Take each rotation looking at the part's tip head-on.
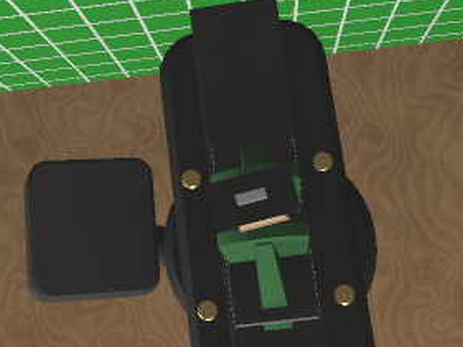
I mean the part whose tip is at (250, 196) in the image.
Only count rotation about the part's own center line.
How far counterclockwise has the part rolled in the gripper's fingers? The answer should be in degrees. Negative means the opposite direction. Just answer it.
7
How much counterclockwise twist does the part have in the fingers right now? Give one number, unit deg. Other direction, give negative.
7
